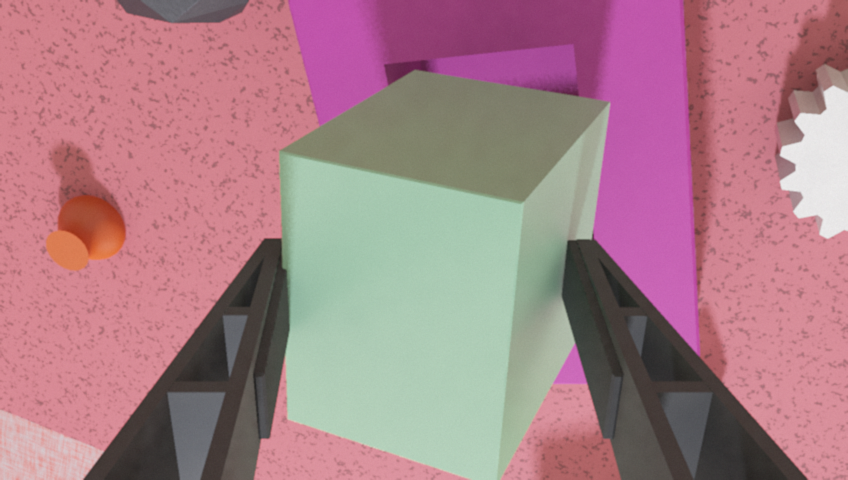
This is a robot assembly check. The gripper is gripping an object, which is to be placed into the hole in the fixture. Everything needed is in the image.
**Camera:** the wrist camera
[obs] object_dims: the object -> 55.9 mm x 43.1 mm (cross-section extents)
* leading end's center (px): (499, 205)
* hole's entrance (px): (493, 167)
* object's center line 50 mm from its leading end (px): (405, 308)
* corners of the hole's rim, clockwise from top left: (383, 64), (573, 44), (597, 264), (427, 270)
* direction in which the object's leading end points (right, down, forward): [0.41, -0.39, 0.82]
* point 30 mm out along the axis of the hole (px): (470, 229)
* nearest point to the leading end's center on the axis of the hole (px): (481, 201)
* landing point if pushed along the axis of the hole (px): (510, 171)
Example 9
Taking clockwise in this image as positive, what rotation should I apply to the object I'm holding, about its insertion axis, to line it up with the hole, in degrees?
-11°
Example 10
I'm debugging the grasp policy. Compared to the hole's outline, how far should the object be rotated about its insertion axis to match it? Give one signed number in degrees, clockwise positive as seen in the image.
-11°
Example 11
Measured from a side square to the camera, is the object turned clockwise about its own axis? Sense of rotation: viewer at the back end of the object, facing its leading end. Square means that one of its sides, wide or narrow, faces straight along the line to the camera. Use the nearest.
no
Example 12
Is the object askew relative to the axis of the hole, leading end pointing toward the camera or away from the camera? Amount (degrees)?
away, 2°
